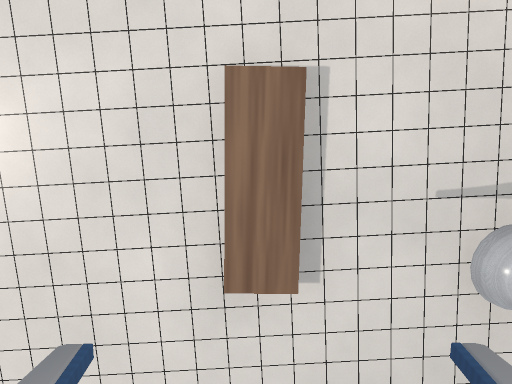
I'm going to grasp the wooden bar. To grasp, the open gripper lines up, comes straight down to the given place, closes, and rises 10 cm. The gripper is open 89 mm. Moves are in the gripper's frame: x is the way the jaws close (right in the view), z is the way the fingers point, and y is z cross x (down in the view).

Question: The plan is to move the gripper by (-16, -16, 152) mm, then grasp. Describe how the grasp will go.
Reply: It's held firmly, and lifts cleanly.
